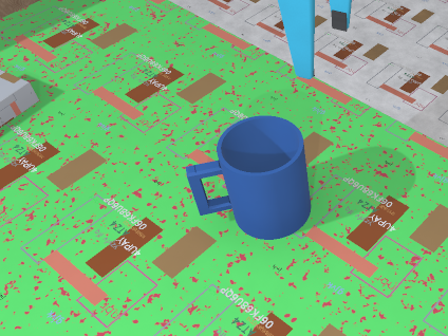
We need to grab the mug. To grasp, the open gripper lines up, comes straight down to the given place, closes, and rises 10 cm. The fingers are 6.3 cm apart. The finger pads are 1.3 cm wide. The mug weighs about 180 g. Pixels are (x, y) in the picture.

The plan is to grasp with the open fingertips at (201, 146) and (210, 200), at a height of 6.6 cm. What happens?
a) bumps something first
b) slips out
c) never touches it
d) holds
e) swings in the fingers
d
